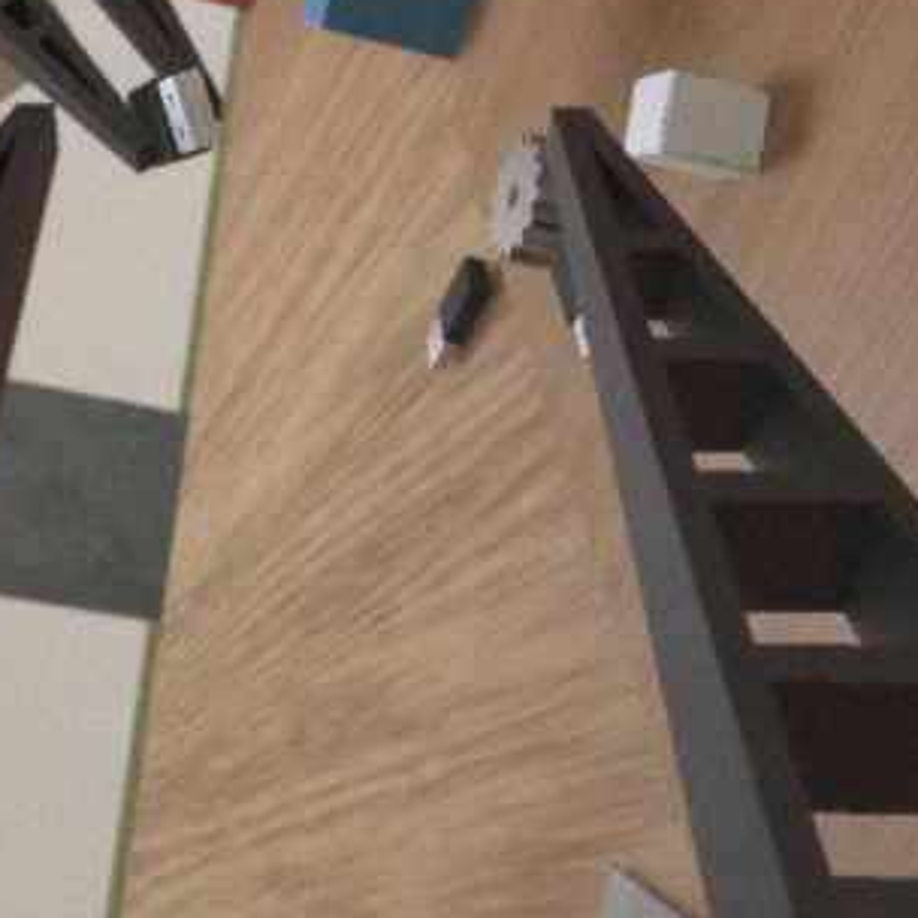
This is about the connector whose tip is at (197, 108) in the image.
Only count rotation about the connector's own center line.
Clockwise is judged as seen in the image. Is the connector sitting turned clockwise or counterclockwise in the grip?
clockwise
